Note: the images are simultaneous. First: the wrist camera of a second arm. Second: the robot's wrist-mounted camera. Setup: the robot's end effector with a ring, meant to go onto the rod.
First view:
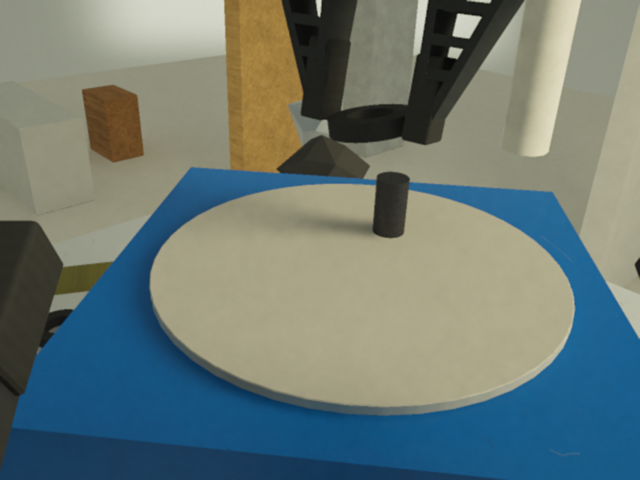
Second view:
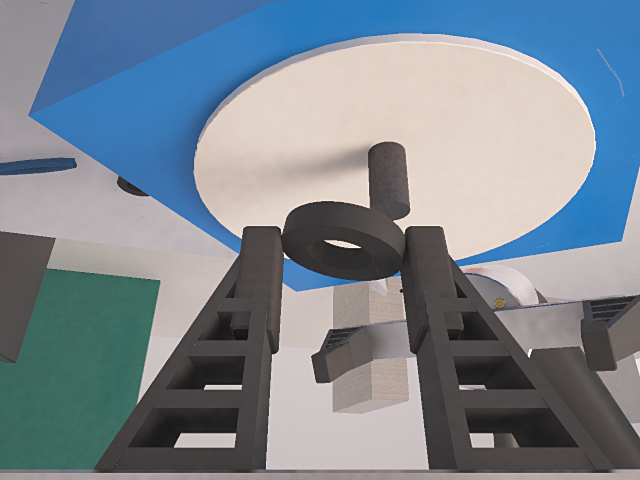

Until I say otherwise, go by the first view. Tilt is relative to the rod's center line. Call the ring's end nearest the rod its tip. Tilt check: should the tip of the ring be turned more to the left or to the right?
left
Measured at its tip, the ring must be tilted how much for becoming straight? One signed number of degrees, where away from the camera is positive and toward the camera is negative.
+4.0°
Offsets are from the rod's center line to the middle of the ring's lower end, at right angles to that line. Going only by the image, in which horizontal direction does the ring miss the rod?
Leftward
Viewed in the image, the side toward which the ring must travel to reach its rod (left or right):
Right
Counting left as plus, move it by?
-7.3 mm
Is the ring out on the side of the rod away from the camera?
Yes
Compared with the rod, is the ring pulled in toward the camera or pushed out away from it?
Pushed out
